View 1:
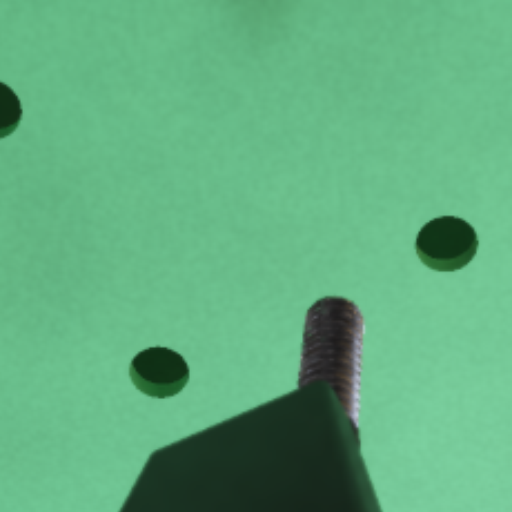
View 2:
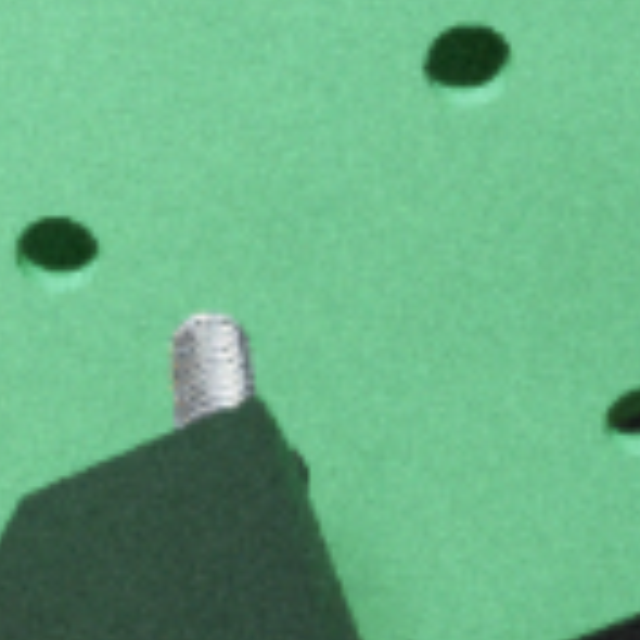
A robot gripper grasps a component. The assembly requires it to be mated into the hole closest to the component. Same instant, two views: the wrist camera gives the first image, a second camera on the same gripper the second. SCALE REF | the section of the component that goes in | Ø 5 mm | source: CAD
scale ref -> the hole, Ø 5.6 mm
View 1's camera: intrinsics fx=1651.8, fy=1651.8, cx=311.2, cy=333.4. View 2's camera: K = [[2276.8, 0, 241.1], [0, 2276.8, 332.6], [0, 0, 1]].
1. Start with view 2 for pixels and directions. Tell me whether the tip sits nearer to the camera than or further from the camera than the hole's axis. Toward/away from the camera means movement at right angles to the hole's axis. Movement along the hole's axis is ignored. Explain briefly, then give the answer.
View 2: tip at [210, 346], hole at [57, 254]
View 1: tip at [334, 319], hole at [446, 244]
Let g be the gap along the axis, d the offset away from view 2's camera, and s the offset to the right in view 2
s ≈ 10.0 mm
In view 2 it looks 4.1 mm out along the axis: 0.47 g + 0.88 d - 0.06 s = 4.1
In view 1 it looks 4.6 mm out along the axis: 0.45 g - 0.86 d - 0.25 s = 4.6
Solving: g = 12.9 mm, d = -1.5 mm
So: nearer
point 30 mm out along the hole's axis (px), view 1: [476, 429]
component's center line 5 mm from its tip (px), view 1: [331, 351]
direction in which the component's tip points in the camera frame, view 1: [0.06, -0.52, 0.85]
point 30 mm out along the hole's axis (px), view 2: [18, 515]
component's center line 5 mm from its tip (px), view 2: [213, 387]
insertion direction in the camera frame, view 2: [0.00, -0.50, 0.87]
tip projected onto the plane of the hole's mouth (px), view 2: [212, 247]
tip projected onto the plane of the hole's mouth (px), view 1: [332, 249]

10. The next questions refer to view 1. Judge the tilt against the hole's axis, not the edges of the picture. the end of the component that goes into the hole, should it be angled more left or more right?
left
